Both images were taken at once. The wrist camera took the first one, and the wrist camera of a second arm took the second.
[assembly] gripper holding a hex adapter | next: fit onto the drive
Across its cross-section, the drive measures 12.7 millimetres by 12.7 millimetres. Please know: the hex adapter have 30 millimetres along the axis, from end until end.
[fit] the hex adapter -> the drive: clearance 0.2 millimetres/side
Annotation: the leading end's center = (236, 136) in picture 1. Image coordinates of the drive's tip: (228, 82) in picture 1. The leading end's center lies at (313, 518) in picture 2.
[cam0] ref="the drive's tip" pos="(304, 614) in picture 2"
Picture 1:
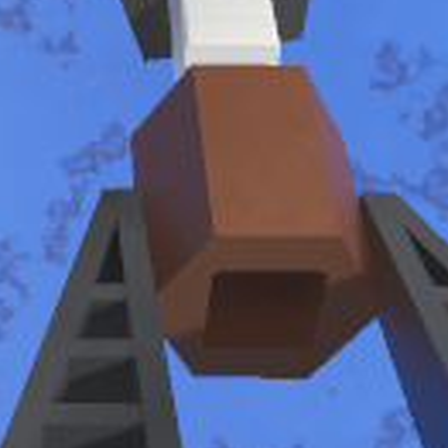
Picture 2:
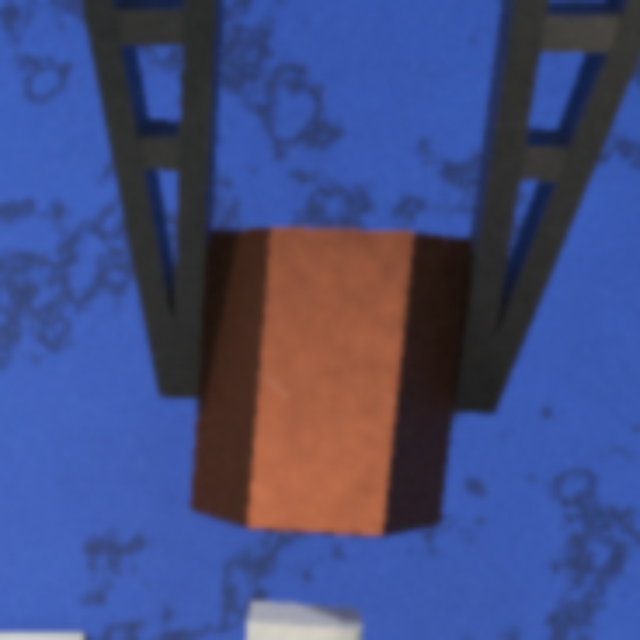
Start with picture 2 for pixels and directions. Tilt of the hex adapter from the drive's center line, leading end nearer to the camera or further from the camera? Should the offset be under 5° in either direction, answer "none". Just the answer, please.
none
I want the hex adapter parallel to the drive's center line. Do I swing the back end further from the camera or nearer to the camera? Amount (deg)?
0°
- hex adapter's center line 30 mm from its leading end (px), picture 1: (263, 309)
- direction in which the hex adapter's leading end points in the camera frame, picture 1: [-0.02, -0.69, 0.72]
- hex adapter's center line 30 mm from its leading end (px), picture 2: (339, 235)
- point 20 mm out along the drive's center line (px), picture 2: (321, 436)
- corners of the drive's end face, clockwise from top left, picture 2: (251, 600), (359, 608), (363, 630), (247, 621)
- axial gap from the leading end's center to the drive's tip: 0.0109 m
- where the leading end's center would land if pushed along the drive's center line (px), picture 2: (304, 614)
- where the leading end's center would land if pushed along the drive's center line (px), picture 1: (228, 82)
